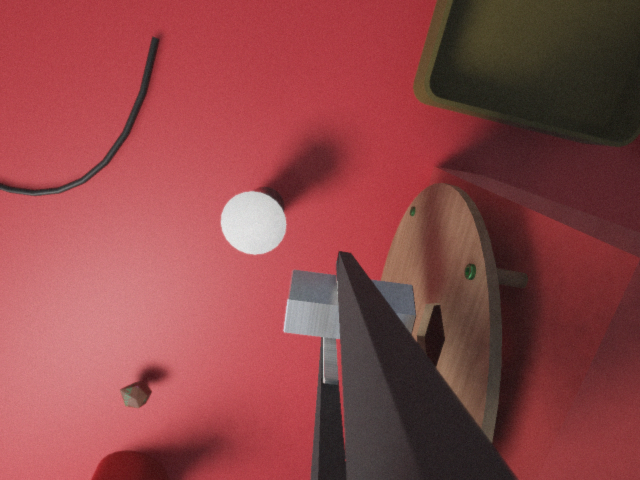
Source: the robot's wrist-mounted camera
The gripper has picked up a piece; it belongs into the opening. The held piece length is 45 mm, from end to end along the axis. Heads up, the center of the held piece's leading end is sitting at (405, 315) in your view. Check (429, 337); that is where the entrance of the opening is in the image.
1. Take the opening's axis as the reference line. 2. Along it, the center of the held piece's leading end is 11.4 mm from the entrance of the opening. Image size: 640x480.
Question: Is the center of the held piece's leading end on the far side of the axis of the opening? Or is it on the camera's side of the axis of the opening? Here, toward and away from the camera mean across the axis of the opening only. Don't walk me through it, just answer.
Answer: Camera's side

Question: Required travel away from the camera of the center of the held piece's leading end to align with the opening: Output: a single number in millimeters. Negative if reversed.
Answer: 4

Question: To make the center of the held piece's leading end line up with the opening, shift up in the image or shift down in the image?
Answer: Down

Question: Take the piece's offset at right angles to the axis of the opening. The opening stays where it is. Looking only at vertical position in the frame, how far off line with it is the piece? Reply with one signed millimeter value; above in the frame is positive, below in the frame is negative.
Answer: +7 mm

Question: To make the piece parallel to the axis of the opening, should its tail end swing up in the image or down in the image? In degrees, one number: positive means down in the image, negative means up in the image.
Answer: -2

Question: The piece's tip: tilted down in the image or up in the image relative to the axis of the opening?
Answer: Up

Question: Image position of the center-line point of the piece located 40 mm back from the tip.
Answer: (301, 302)

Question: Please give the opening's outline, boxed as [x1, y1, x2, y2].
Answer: [417, 302, 444, 374]

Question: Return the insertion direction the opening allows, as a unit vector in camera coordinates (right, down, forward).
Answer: [0.99, 0.16, 0.05]

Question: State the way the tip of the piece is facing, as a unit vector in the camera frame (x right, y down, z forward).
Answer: [0.99, 0.13, 0.04]

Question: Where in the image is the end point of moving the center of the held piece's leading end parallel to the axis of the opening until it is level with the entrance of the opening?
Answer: (435, 320)

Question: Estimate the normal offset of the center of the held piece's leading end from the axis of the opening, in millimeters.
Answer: 8 mm
